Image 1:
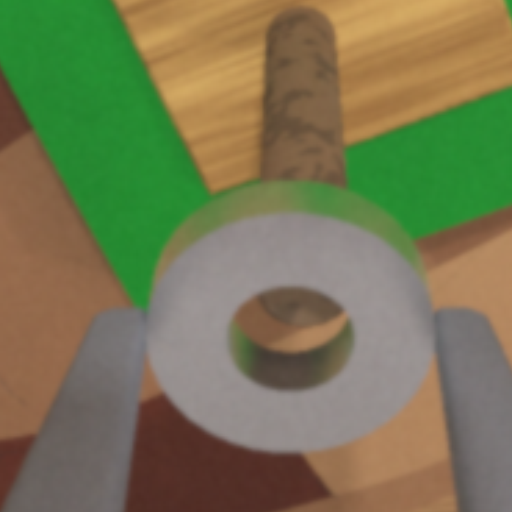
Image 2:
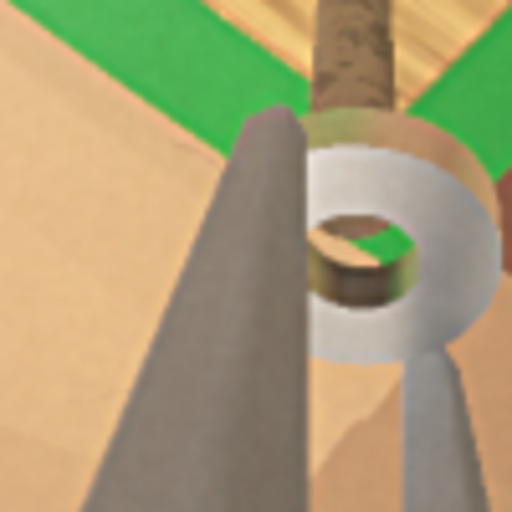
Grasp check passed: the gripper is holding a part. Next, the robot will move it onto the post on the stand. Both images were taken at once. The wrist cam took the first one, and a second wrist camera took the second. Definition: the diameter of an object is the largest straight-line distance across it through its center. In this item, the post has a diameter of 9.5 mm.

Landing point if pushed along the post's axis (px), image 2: [362, 214]
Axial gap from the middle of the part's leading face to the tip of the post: 1 mm
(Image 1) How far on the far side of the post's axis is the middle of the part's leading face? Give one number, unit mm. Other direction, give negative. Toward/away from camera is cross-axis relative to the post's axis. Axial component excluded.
0
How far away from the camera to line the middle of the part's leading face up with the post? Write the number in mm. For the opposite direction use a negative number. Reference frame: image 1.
0
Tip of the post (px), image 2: [352, 205]
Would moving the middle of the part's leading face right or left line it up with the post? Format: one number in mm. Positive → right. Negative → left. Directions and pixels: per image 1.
1
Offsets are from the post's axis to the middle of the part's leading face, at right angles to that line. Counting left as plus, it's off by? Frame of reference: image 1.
1 mm
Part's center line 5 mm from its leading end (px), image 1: [290, 330]
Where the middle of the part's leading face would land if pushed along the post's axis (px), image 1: [290, 295]
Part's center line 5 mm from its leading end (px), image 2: [359, 252]
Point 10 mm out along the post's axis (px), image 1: [306, 357]
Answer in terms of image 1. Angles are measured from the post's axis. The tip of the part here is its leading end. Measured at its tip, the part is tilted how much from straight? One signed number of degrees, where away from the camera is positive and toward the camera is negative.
+3.9°
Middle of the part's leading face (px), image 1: [290, 301]
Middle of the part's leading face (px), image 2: [362, 220]
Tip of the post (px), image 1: [305, 292]
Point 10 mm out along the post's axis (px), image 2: [351, 268]
